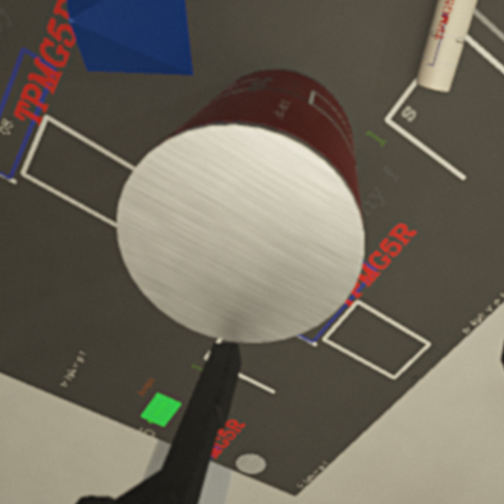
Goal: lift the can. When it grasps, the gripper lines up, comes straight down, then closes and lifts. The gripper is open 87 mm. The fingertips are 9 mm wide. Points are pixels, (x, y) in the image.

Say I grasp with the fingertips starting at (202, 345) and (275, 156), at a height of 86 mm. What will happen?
A finger hits the can on the way in.
